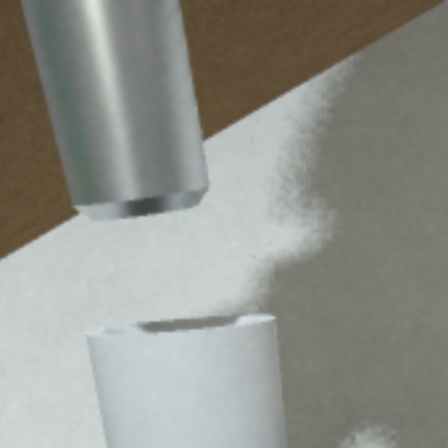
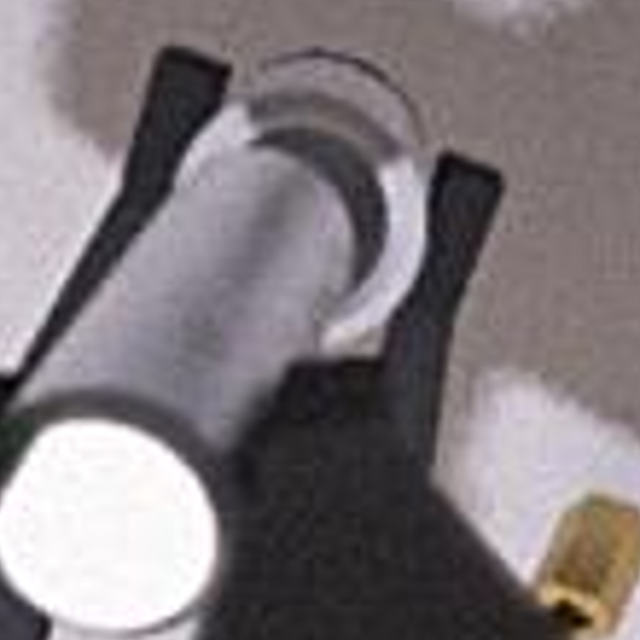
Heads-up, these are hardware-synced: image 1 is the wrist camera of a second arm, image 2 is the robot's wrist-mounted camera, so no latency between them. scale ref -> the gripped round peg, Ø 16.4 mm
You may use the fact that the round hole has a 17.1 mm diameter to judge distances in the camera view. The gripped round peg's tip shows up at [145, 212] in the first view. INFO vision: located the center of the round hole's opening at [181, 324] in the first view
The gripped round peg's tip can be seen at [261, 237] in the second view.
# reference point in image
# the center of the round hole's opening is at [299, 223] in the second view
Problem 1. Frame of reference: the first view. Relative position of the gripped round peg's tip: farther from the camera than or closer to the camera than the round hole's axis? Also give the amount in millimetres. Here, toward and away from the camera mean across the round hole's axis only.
0.8 mm farther
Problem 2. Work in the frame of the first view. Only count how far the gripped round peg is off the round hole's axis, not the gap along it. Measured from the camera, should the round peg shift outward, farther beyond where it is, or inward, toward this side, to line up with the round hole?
Inward
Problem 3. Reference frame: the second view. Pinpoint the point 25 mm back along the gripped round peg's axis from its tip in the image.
[207, 336]
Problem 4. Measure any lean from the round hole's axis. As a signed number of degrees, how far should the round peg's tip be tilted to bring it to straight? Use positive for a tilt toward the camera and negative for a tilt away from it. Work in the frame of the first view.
+6°
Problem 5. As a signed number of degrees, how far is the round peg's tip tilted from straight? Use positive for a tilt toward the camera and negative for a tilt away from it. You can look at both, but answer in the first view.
-6°
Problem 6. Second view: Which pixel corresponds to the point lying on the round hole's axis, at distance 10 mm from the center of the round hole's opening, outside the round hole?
[291, 245]
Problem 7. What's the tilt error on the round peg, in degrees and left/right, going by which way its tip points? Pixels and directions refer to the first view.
4° right
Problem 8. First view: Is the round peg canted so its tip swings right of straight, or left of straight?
Right
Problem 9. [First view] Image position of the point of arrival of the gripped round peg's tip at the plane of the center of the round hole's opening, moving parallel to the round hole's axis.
[161, 326]
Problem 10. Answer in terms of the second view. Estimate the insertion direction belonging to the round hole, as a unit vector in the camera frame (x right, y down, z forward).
[0.01, -0.45, 0.89]
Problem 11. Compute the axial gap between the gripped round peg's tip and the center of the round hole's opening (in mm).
12.7
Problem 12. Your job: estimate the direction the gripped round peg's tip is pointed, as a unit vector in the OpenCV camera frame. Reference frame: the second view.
[0.09, -0.52, 0.85]
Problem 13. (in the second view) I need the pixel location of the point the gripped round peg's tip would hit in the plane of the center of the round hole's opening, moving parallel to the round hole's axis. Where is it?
[273, 209]
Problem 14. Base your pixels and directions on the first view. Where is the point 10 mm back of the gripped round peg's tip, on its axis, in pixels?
[124, 113]
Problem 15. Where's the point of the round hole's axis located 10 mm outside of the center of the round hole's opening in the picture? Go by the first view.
[169, 236]
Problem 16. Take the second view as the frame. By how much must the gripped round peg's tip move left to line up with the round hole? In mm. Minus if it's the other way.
-2.4
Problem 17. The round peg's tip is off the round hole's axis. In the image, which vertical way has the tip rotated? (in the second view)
Up
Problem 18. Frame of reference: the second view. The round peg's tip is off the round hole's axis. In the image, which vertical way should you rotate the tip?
Down
